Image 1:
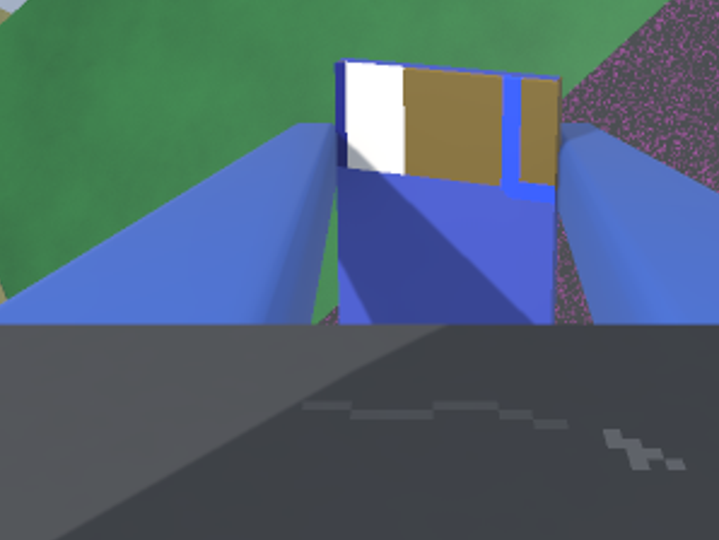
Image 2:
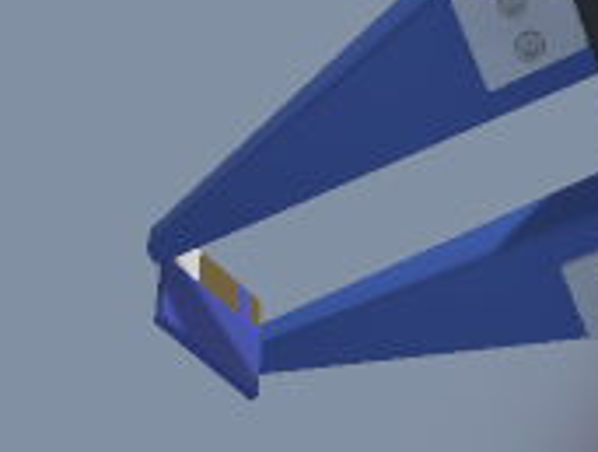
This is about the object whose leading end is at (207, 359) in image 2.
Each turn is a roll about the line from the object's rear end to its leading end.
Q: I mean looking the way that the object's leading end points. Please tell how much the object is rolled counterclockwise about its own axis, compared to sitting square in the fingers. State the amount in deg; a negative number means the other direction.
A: -19
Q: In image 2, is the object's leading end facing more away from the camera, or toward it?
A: Toward
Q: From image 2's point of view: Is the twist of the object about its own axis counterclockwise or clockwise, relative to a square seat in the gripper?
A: Counterclockwise
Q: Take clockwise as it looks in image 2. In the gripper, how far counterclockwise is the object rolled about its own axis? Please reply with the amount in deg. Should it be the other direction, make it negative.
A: +19
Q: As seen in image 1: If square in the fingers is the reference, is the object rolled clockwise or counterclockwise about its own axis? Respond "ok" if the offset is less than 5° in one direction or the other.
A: Clockwise
